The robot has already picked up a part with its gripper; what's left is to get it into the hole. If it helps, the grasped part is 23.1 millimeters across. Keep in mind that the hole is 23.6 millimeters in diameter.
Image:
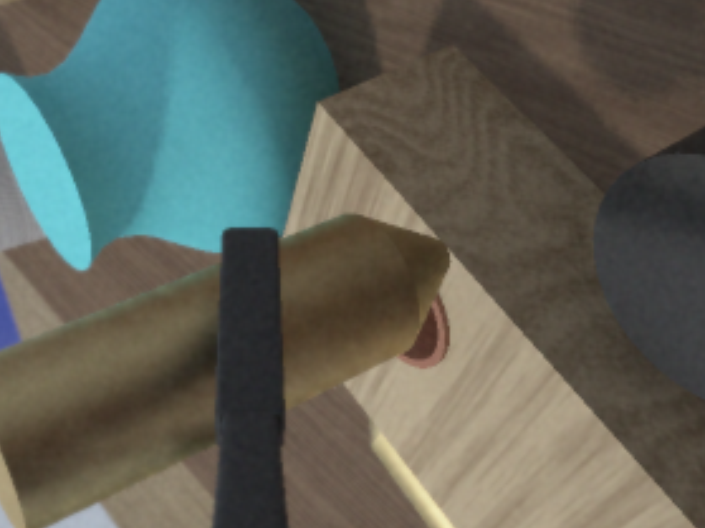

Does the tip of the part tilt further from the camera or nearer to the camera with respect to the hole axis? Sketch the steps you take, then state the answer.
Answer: If it were straight, the part would be seen about 57° from end-on
It's seen about 54° from end-on
Its rear end leans 57 - 54 = 3° nearer to the camera, so its tip points further from the camera
Final answer: Further
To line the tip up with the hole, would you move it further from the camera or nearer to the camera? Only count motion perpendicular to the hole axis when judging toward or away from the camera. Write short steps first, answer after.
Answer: Tip at [438, 254], hole at [395, 305]
Gap along the axis ≈ 6.7 mm
Pushed straight in, it lands at [469, 237]
Its miss has a component of 96.7 px nearer to the camera
Scale that way ≈ 3.07 px/mm
Offset = 96.7 / 3.07 = 31.5 mm
Final answer: Further
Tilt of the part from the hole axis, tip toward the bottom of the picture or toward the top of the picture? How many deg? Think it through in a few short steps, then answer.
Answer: Tip at [438, 254]
50 mm back along its center line: [160, 377]
If it were straight, that would be at [168, 401]
The difference has a component of 24.0 px toward the top of the picture
At about 7.29 px/mm, that's 24.0 / 7.29 = 3.3 mm
Its rear end leans asin(3.3 / 50) = 4° that way, so its tip points toward the bottom of the picture
Final answer: 4° down
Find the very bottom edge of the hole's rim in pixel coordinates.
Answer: [425, 359]
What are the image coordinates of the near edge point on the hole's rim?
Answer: [424, 289]
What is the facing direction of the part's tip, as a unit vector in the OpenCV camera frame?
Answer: [0.84, -0.34, 0.42]
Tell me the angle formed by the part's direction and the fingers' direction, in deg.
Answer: 57
